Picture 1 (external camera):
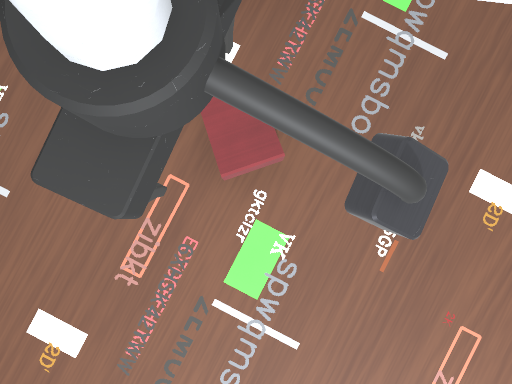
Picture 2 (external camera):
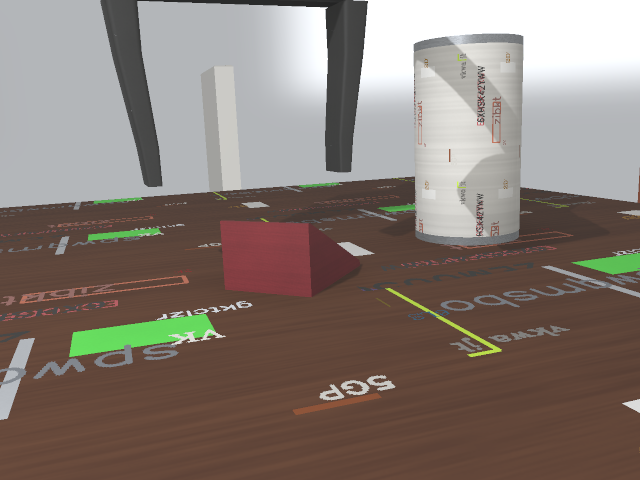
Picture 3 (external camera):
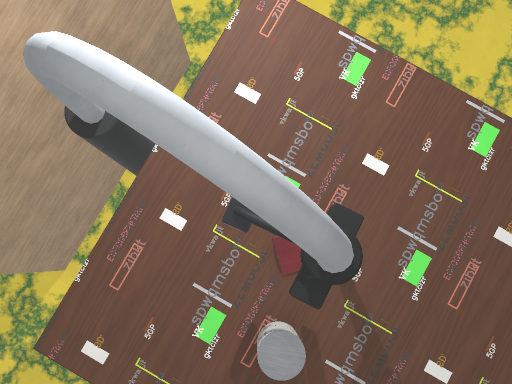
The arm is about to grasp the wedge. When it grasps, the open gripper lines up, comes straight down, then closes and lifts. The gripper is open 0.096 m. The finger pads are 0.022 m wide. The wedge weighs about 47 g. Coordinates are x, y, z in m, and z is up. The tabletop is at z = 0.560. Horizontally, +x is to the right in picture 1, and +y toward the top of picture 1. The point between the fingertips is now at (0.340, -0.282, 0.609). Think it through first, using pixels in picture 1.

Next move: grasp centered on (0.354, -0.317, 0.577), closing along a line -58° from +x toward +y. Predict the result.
Open fingertips: (173, 114) and (244, 229)
Their height above the table: 0.017 m
Way in: clear.
The fingers overlap it by 0.016 m from their tips.
They meet a corner or a slope.
That's too steep for friction to hold.
Answer: It slips out as the fingers close.
